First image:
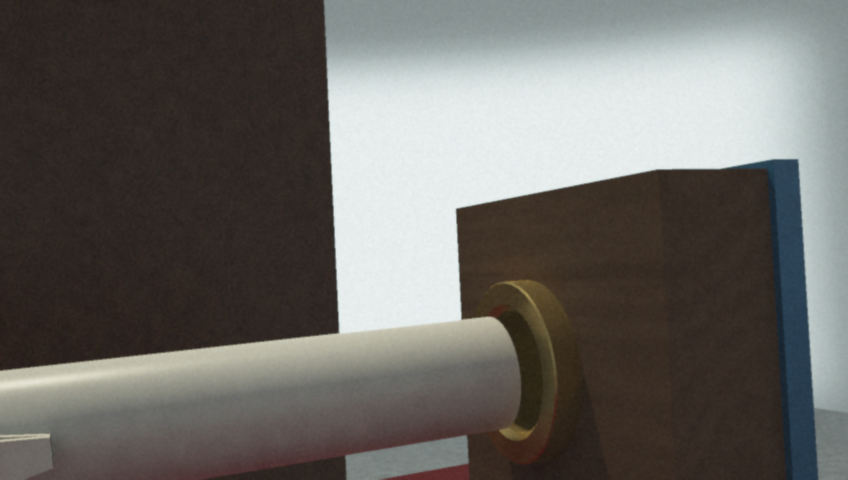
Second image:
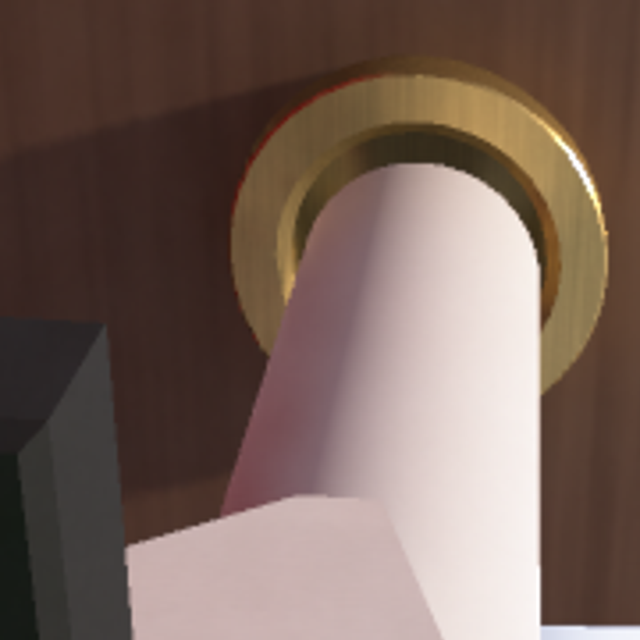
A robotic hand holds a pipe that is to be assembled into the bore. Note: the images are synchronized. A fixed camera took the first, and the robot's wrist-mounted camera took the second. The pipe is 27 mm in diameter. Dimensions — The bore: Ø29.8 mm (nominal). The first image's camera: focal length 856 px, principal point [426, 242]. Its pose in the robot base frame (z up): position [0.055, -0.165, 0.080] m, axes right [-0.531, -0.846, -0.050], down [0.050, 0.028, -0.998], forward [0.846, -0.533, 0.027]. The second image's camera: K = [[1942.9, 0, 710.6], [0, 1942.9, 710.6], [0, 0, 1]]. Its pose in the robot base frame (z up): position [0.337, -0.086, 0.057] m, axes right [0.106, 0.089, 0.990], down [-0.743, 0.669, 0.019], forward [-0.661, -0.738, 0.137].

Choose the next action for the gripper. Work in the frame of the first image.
It's lined up and straight, so push it straight in.
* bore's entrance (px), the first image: [508, 372]
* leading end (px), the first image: [494, 372]
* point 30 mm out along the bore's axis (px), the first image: [392, 384]
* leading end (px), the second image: [421, 279]
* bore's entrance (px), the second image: [420, 263]
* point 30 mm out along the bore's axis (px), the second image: [414, 363]
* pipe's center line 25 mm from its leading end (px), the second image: [409, 358]
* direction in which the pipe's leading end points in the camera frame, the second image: [-0.08, -0.52, 0.85]
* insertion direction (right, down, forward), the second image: [-0.10, -0.54, 0.83]
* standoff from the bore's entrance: 4.0 mm
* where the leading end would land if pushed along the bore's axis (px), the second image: [422, 267]
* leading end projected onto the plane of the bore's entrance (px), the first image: [508, 371]

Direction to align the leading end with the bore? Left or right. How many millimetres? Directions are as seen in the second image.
0.3 mm left
